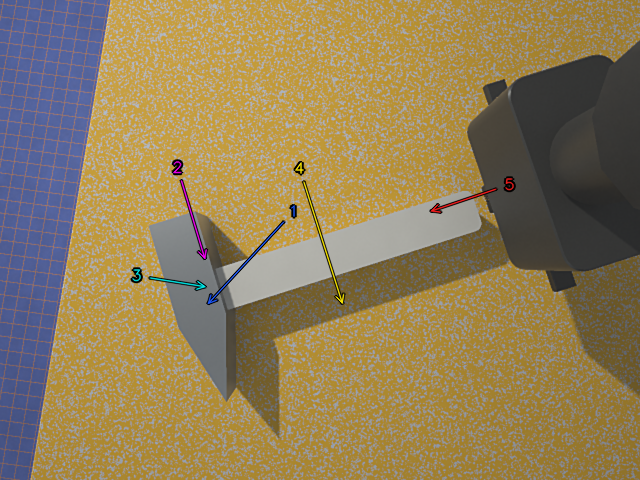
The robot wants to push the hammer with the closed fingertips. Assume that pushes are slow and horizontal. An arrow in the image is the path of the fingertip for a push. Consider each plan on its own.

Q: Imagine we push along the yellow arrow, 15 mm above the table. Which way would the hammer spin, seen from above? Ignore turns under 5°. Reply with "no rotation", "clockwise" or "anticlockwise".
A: clockwise

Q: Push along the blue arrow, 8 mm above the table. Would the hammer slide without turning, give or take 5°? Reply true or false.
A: false
